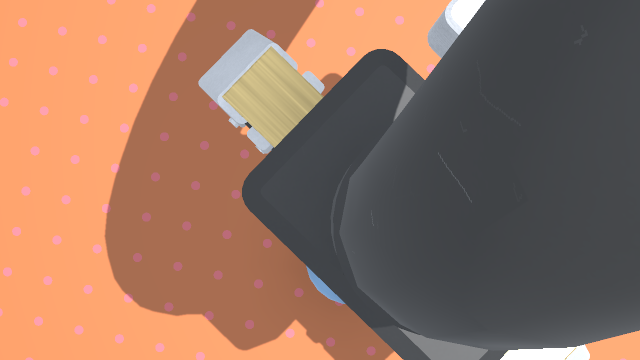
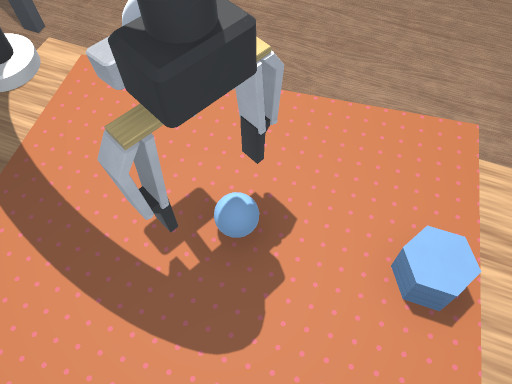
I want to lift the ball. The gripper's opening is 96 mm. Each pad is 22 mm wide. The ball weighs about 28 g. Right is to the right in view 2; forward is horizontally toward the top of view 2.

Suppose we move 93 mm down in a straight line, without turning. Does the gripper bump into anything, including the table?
Yes
